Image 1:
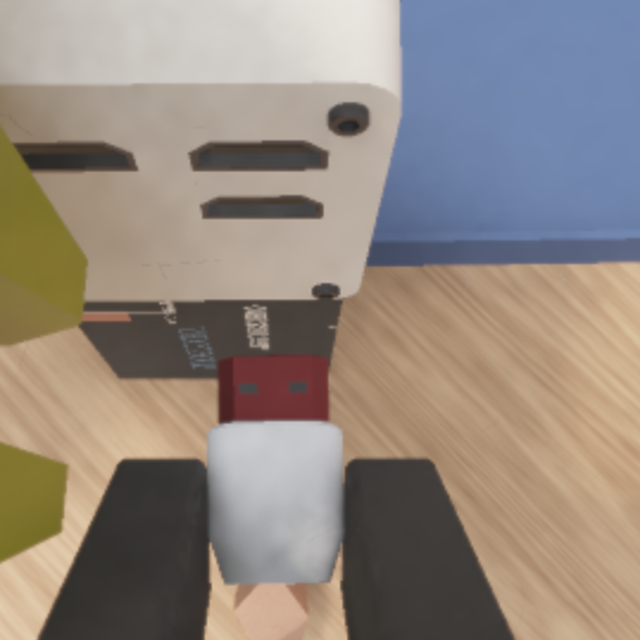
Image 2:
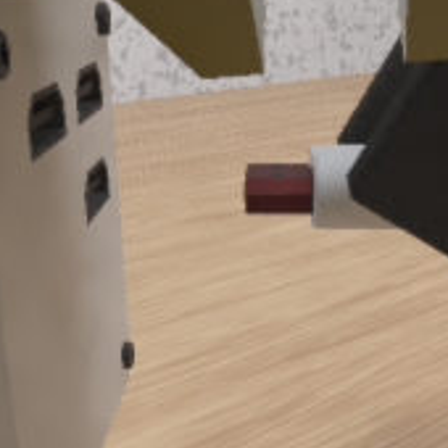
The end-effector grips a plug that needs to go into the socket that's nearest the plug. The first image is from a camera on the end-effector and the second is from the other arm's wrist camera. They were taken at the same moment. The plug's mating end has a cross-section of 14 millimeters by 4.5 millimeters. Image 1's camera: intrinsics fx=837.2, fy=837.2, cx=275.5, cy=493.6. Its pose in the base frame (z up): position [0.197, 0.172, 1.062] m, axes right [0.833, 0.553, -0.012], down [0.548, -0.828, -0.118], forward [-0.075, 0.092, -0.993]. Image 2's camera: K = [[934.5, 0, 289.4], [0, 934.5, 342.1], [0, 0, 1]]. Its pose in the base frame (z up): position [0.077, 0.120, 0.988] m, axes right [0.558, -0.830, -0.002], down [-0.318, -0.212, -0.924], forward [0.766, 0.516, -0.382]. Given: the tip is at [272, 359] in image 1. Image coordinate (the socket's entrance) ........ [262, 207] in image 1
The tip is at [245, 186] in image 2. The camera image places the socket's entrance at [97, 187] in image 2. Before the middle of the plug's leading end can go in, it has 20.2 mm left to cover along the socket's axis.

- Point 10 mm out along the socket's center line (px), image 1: [261, 281]
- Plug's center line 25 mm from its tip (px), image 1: [276, 556]
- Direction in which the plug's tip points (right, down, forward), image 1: [-0.02, -0.99, 0.12]
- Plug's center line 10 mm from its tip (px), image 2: [318, 186]
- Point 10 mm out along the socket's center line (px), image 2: [170, 187]
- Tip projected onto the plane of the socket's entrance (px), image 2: [99, 186]
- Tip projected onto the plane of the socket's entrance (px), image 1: [272, 208]
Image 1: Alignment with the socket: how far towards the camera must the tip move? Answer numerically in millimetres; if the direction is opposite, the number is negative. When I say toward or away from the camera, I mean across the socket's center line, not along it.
0.1
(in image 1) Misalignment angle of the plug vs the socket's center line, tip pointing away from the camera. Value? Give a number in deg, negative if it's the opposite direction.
0
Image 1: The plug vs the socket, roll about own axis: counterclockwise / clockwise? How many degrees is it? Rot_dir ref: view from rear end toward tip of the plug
Clockwise, 1°
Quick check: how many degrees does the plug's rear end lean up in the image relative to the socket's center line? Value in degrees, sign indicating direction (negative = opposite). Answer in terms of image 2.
0
